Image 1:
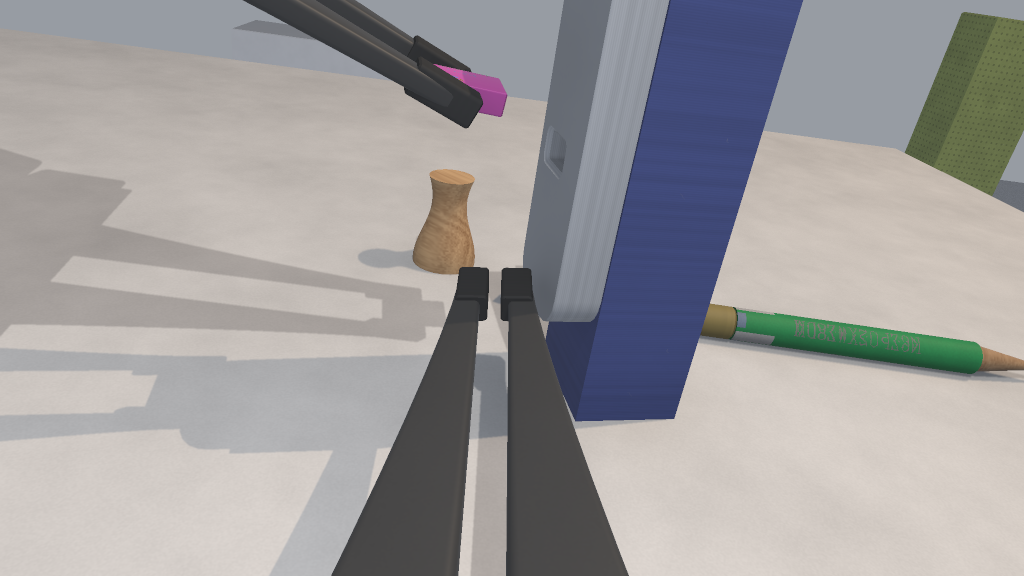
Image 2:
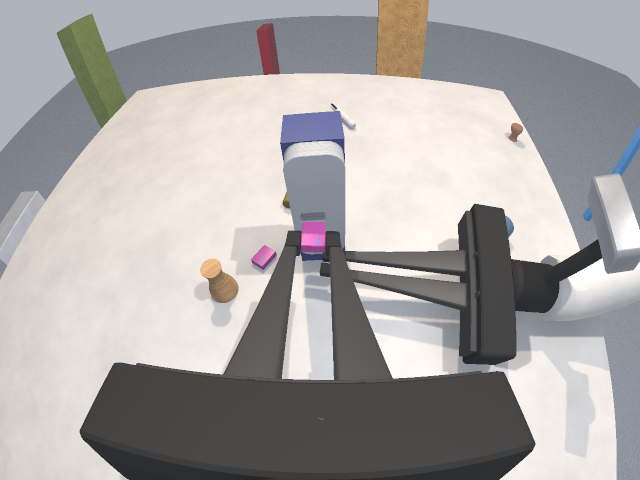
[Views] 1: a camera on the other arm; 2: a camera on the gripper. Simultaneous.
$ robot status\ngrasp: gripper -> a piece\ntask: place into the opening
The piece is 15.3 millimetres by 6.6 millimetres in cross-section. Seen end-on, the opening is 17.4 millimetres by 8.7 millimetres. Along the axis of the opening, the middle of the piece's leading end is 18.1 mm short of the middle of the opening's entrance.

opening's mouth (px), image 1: [554, 151]
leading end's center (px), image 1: [501, 97]
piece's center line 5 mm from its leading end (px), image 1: [483, 93]
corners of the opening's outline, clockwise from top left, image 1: [549, 129], [565, 145], [559, 175], [544, 157]
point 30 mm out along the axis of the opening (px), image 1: [452, 143]
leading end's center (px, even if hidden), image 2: [313, 224]
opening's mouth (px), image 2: [313, 217]
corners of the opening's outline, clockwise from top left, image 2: [300, 214], [324, 213], [325, 220], [301, 222]
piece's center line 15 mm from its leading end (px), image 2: [313, 241]
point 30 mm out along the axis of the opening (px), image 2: [314, 251]
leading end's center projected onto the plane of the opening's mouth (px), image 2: [313, 204]
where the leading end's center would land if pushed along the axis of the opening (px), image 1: [564, 103]
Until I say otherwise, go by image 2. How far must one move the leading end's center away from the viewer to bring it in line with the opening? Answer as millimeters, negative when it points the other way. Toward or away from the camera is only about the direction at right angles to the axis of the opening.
14
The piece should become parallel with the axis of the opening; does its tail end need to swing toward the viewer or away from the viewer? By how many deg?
away, 5.6 deg
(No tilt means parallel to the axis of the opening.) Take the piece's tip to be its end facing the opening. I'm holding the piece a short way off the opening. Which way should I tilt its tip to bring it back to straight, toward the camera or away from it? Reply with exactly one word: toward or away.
toward
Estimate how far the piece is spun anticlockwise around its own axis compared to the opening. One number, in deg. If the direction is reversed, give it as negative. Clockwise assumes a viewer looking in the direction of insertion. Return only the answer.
-4.4
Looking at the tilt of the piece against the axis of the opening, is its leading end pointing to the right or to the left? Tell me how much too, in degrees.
right, 2.6 deg
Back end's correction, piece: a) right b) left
a
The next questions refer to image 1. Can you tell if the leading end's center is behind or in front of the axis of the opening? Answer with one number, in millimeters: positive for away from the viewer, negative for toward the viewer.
-4
